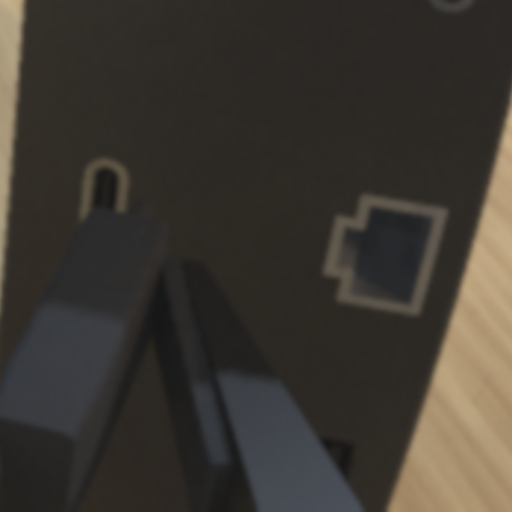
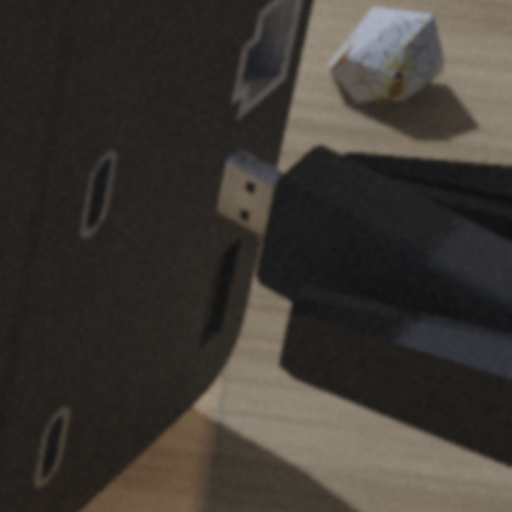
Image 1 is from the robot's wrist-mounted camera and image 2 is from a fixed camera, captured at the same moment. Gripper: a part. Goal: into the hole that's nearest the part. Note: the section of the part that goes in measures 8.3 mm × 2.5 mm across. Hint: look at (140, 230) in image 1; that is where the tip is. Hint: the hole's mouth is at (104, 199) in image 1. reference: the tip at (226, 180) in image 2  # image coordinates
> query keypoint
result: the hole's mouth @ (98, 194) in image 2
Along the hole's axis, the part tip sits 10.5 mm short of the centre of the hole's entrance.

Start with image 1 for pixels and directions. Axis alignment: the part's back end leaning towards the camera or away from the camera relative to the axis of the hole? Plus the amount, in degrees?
0°

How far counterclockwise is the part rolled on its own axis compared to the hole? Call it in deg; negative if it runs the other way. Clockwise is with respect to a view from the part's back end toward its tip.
1

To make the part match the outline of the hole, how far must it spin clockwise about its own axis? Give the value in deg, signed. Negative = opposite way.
1

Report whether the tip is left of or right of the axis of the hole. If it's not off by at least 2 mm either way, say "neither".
Right

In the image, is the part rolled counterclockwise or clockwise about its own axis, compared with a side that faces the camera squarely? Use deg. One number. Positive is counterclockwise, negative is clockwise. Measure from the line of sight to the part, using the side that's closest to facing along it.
13

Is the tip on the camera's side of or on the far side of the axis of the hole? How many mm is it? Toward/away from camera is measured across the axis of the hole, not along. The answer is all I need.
6 mm to the camera's side

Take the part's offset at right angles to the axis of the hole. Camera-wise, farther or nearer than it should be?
Nearer

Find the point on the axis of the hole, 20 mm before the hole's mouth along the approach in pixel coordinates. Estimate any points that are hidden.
(52, 300)

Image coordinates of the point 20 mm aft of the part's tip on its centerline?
(88, 345)

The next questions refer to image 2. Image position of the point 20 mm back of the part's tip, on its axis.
(399, 272)

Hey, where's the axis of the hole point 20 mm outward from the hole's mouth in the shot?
(266, 286)

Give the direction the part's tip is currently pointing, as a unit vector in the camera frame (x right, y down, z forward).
[-0.76, -0.43, 0.49]

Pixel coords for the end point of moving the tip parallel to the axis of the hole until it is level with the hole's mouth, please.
(138, 133)

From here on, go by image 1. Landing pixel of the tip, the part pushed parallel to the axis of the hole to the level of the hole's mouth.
(162, 179)
